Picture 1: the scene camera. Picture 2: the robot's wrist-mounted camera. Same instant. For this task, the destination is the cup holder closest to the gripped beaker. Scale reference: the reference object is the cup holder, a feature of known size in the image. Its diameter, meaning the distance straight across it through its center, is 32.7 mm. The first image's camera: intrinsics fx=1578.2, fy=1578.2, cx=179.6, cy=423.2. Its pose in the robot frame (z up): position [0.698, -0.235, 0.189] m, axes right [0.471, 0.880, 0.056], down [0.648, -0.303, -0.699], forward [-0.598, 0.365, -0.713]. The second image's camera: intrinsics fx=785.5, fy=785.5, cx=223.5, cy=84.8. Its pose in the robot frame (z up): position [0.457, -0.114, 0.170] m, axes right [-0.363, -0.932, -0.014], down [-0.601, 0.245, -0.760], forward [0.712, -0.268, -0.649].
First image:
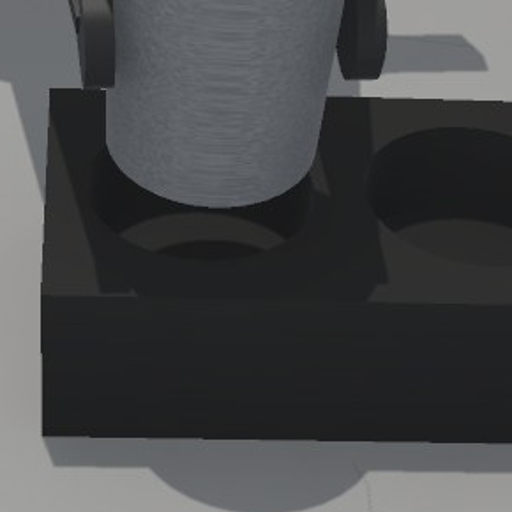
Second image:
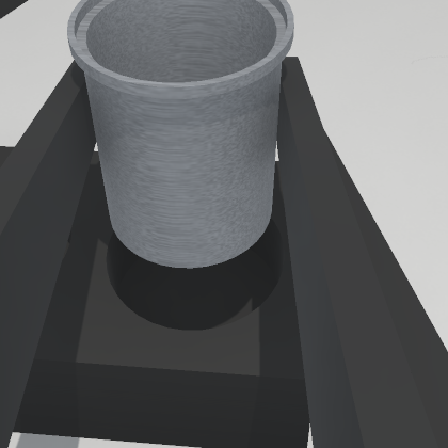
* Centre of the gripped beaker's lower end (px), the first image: [211, 137]
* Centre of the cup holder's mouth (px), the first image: [200, 186]
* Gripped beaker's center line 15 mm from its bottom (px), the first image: [219, 45]
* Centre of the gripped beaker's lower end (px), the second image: [190, 204]
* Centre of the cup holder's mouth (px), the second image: [195, 251]
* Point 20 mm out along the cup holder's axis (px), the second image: [190, 177]
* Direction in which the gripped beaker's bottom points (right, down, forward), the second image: [0.01, 0.80, 0.60]
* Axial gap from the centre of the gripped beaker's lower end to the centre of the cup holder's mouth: 10.2 mm
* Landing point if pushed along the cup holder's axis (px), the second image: [193, 240]
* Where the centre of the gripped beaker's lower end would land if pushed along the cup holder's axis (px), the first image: [206, 197]
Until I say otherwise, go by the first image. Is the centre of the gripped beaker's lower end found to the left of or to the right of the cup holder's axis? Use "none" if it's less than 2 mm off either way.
none
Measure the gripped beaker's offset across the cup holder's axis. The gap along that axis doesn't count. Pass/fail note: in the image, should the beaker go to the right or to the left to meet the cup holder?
To the left
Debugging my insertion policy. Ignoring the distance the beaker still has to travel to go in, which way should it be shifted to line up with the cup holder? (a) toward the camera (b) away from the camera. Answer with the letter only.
b
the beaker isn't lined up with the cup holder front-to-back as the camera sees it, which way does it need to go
back, away from the camera
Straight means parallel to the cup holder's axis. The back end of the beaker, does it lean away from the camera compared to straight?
No
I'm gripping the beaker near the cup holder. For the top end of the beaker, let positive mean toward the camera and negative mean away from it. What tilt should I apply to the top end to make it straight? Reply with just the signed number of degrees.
-3.4
